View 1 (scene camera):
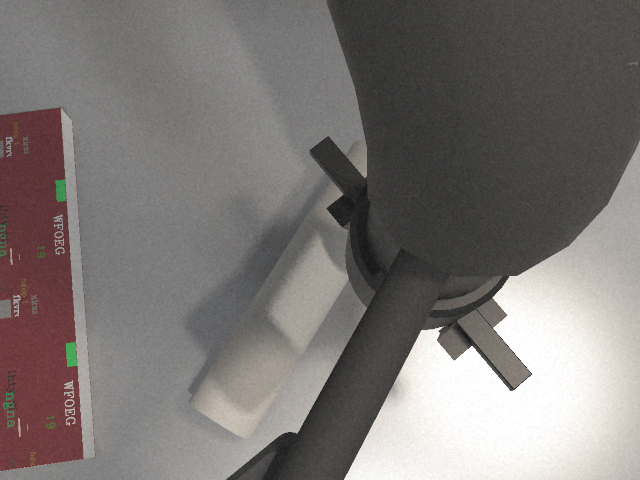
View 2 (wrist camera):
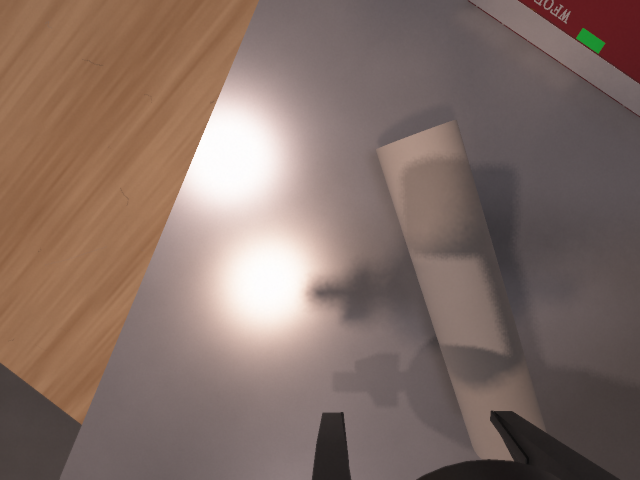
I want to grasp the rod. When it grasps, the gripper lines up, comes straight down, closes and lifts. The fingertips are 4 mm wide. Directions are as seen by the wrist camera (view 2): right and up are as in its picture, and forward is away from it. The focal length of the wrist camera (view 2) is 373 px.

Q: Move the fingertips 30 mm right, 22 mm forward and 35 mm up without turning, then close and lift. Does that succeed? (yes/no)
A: no

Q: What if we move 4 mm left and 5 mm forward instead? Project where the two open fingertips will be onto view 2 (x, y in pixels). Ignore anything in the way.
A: [332, 410] and [474, 408]

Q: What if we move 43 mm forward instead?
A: [338, 375] and [450, 374]

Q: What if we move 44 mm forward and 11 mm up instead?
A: [337, 351] and [449, 350]

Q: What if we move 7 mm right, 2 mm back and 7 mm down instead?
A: [362, 437] and [511, 436]

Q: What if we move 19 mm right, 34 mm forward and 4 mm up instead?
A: [378, 373] and [496, 372]

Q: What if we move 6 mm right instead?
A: [359, 416] and [505, 415]
